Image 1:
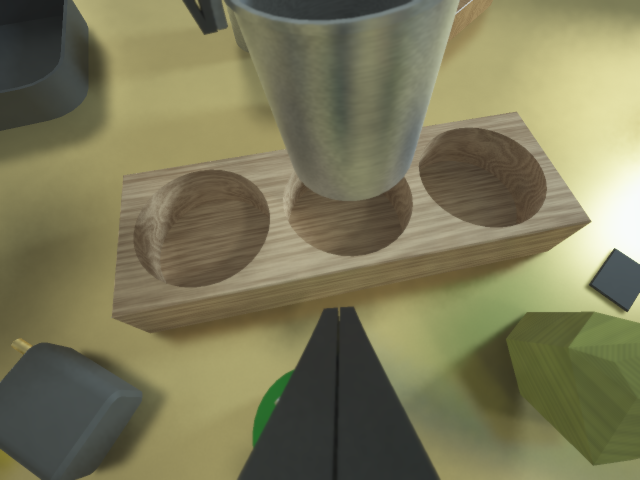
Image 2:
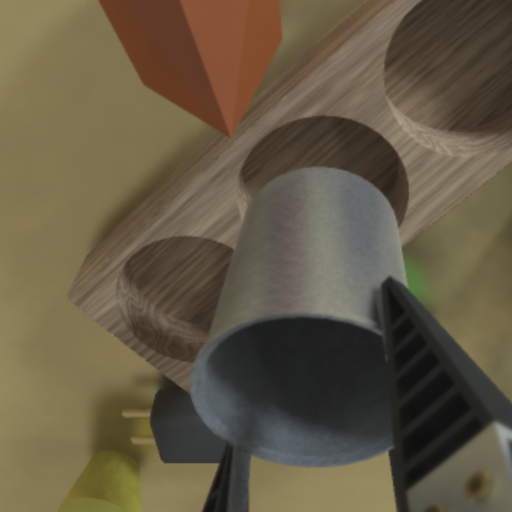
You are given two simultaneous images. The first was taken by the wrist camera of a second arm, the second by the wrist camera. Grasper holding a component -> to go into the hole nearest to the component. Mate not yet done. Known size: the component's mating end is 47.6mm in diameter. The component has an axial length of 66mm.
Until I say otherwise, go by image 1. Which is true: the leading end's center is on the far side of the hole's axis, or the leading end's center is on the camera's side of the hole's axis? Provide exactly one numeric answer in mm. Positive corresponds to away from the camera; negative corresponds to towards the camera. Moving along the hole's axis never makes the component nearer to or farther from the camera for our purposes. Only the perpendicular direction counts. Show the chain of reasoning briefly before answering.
Image 1: leading end at (351, 148), hole at (347, 197)
Image 2: leading end at (320, 234), hole at (323, 197)
Let g be the gap along the axis, d the offset away from image 1's camera, and s the offset to the right in image 1
s ≈ -1.1 mm
In image 1 it looks 19.0 mm out along the axis: 0.57 g + 0.82 d + 0.01 s = 19.0
In image 2 it looks 11.1 mm out along the axis: 0.45 g - 0.85 d - 0.27 s = 11.1
Solving: g = 29.3 mm, d = 2.8 mm
=> 2.8
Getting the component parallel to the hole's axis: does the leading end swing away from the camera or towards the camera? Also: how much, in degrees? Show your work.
Leading end at (351, 148)
50 mm back along its center line: (345, 15)
If it were straight, that would be at (367, 7)
The difference has a component of 8.0 px towards the camera
At about 2.3 px/mm, that's 8.0 / 2.3 = 3.5 mm
Its back end leans asin(3.5 / 50) = 4° that way, so its leading end points away from the camera
=> 4° towards
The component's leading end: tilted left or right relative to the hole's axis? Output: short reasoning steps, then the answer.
Leading end at (351, 148)
50 mm back along its center line: (345, 15)
If it were straight, that would be at (367, 7)
The difference has a component of 20.8 px left
At about 4.0 px/mm, that's 20.8 / 4.0 = 5.2 mm
Its back end leans asin(5.2 / 50) = 6° that way, so its leading end points right
=> right
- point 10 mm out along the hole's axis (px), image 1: (349, 184)
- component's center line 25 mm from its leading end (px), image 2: (316, 287)
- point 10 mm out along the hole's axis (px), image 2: (324, 211)
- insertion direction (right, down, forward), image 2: [0.03, -0.45, 0.89]
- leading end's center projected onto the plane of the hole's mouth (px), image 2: (317, 192)
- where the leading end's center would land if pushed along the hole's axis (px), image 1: (346, 192)
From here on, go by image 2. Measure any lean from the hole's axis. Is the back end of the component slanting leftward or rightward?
It slants leftward.
